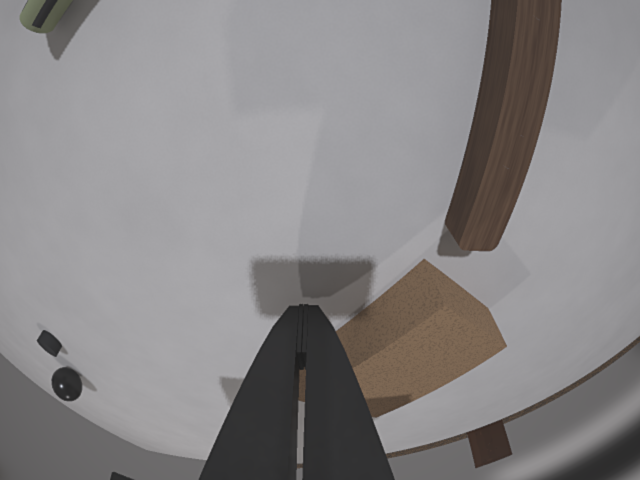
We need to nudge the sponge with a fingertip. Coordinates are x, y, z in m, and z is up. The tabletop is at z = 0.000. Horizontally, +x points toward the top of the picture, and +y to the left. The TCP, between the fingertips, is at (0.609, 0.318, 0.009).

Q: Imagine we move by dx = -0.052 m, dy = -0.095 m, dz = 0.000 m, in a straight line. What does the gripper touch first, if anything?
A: The sponge

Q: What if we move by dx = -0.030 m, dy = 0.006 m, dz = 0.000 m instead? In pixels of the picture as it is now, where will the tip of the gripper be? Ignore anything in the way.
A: (295, 349)

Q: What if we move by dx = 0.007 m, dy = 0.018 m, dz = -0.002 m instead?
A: (264, 299)
